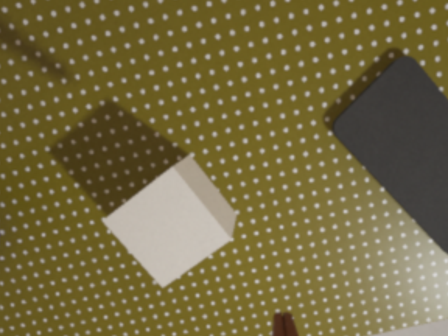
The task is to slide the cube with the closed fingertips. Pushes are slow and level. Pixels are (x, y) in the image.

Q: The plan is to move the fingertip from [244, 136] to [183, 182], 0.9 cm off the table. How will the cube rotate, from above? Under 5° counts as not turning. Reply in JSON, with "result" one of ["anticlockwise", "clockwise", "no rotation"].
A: {"result": "anticlockwise"}

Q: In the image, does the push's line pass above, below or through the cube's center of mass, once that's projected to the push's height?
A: Above it

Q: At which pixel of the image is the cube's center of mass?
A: [177, 217]

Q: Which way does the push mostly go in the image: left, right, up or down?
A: left
